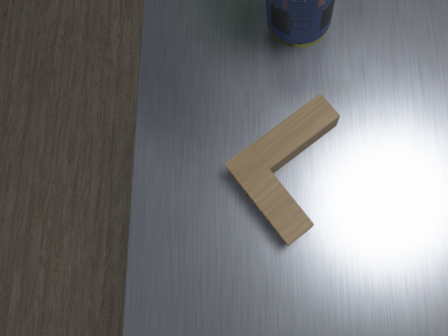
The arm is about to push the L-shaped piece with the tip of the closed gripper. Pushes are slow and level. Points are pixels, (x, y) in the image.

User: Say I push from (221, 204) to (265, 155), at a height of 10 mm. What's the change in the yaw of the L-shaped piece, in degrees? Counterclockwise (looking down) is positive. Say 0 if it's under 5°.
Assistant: -27
